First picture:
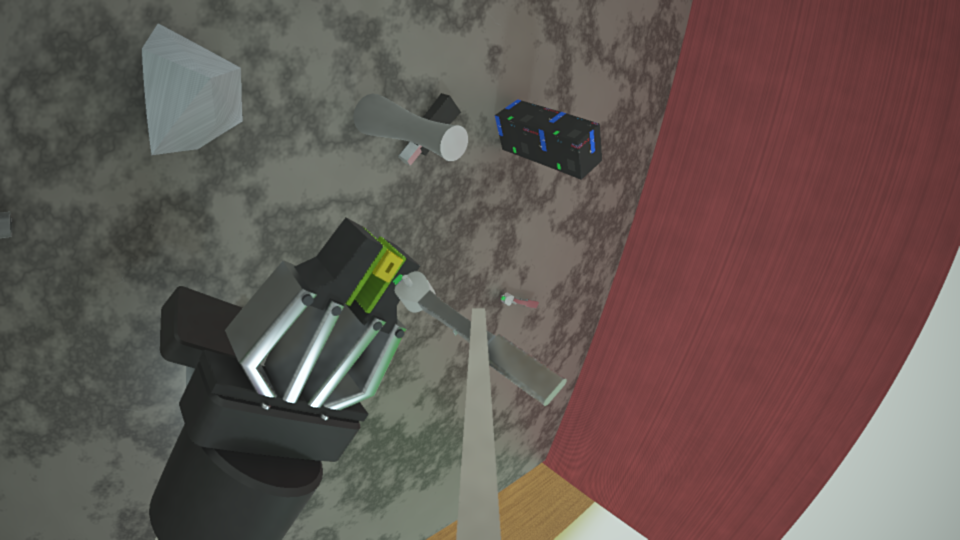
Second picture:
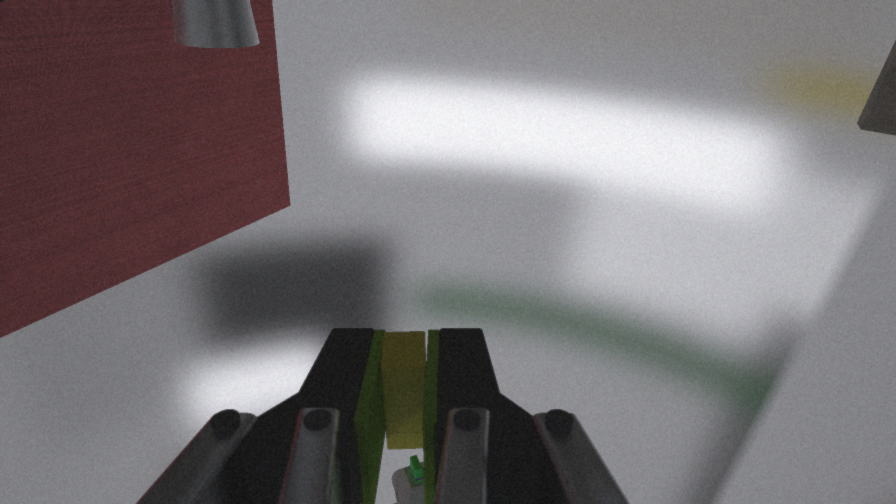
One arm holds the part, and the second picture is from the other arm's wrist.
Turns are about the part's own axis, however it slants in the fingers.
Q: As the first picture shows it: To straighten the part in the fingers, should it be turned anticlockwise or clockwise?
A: Clockwise

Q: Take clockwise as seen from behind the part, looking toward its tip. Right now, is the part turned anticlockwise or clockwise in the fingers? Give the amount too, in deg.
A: 25° anticlockwise

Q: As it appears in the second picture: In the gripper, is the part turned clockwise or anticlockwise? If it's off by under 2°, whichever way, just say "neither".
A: Clockwise

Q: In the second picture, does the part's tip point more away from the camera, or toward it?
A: Toward

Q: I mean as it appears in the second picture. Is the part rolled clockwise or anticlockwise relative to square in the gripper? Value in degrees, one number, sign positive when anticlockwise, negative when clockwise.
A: -25
